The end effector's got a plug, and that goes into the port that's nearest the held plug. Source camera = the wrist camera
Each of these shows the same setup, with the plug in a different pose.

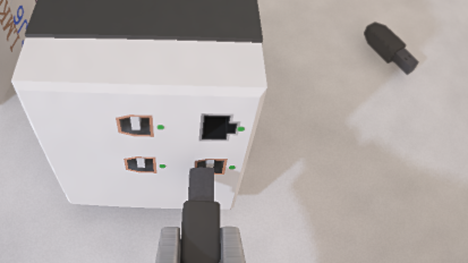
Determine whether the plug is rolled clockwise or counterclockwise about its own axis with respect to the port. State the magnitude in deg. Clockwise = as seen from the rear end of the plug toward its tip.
2 deg clockwise
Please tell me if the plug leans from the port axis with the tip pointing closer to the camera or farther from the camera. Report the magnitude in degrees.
0 deg
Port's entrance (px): (210, 166)

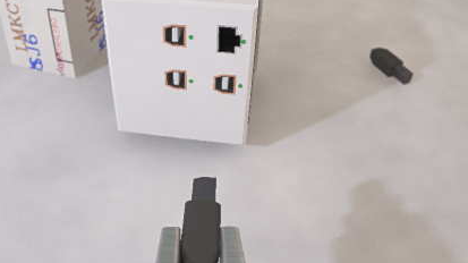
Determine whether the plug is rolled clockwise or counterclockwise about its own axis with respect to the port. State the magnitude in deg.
1 deg clockwise
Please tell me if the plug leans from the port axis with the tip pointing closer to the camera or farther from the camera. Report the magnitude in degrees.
3 deg farther
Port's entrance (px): (224, 84)

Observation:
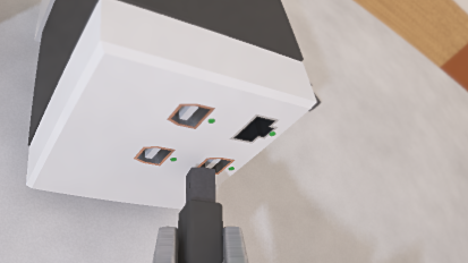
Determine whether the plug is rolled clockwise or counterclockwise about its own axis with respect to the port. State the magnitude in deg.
13 deg counterclockwise
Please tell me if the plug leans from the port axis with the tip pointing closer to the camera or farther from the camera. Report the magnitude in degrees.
1 deg farther
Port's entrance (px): (213, 165)

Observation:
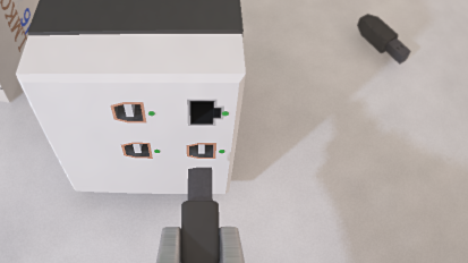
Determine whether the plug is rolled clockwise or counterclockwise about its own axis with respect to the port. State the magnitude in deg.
0 deg
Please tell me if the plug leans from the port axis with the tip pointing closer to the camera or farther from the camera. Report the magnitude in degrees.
0 deg
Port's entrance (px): (201, 151)

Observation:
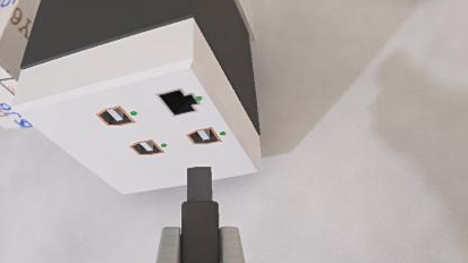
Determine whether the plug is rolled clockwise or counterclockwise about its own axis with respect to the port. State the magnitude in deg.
23 deg clockwise
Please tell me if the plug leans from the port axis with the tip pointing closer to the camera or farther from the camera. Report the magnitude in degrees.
0 deg
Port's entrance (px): (203, 137)

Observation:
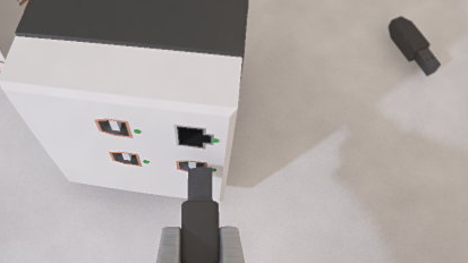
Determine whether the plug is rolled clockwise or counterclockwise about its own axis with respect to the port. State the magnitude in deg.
0 deg
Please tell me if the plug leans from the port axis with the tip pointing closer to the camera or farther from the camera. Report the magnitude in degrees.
7 deg farther
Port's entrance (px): (191, 166)

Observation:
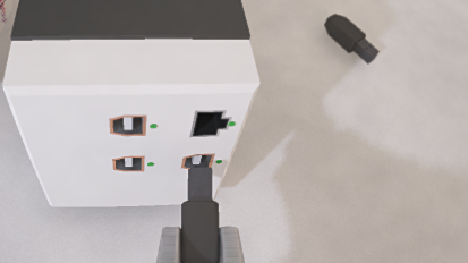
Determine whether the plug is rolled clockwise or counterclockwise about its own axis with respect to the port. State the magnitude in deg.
7 deg counterclockwise
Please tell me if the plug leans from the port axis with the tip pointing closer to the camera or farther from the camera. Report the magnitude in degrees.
2 deg farther
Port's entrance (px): (197, 162)

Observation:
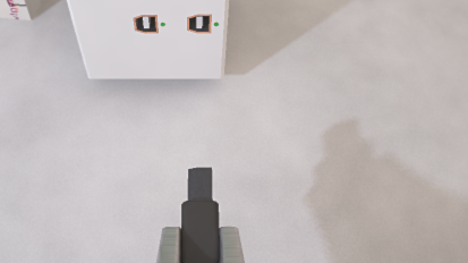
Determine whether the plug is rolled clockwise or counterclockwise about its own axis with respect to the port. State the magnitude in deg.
0 deg
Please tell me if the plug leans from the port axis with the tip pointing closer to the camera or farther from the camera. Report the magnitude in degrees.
0 deg
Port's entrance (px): (199, 23)
